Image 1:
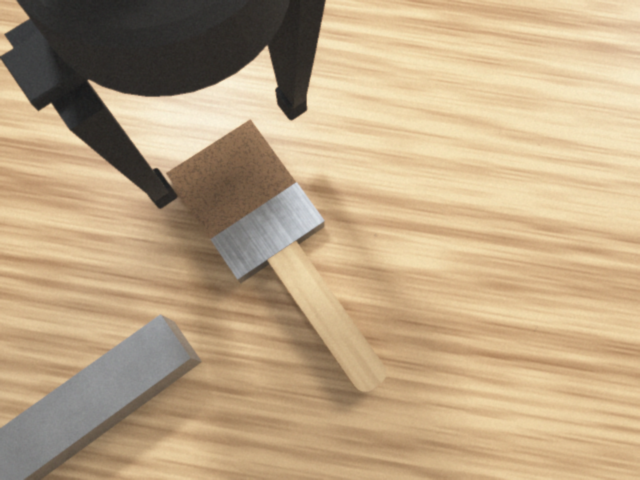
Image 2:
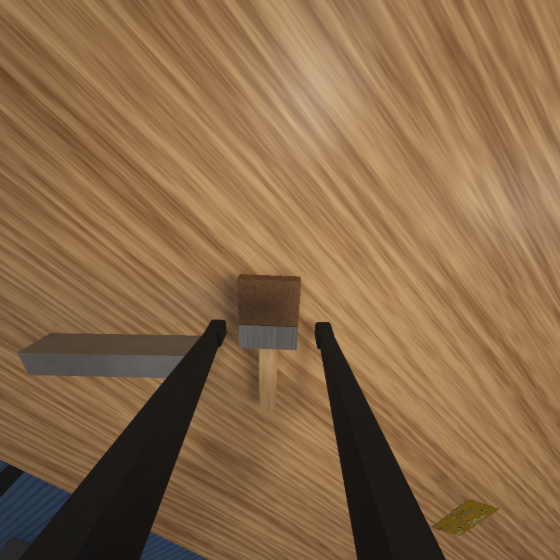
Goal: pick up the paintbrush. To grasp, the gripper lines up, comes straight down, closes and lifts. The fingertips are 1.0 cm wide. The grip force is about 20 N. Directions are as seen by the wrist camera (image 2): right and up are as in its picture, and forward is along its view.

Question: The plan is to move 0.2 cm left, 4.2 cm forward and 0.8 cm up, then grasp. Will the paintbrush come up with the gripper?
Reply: Yes

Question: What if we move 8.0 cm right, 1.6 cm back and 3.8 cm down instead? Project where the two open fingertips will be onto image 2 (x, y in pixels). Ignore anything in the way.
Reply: (340, 388) and (439, 391)

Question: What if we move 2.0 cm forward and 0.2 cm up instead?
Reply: (232, 319) and (310, 321)

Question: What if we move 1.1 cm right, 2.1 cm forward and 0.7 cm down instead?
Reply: (246, 330) and (324, 331)

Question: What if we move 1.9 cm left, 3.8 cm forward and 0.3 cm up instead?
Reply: (215, 315) and (287, 316)

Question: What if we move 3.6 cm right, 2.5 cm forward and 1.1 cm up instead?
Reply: (276, 308) and (353, 309)

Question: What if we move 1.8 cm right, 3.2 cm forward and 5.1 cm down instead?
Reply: (255, 377) and (329, 379)

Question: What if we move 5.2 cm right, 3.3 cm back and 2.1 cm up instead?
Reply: (300, 303) and (412, 305)

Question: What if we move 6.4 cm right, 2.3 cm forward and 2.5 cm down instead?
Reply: (309, 350) and (387, 352)
